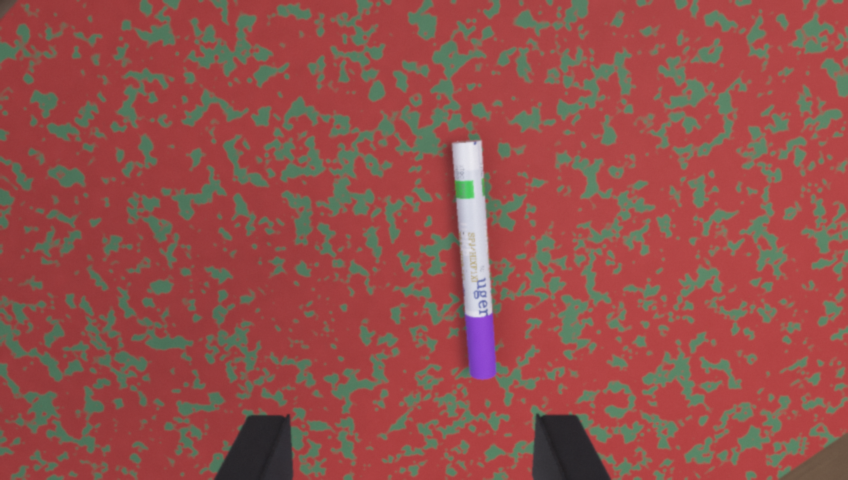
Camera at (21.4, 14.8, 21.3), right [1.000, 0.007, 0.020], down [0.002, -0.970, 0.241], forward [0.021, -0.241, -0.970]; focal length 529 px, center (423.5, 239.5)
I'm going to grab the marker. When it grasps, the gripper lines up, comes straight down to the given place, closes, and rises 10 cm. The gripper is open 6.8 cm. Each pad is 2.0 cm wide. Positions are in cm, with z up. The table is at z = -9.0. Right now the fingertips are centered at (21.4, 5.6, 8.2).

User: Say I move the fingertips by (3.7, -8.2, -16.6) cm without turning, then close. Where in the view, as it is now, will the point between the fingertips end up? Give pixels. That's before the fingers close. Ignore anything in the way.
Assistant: (472, 395)

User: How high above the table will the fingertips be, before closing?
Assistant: 0.5 cm

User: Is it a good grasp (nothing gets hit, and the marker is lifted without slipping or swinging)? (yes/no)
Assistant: no

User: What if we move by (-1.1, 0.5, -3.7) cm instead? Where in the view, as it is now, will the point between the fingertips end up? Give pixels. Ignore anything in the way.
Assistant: (382, 366)

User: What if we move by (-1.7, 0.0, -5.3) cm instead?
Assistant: (368, 358)
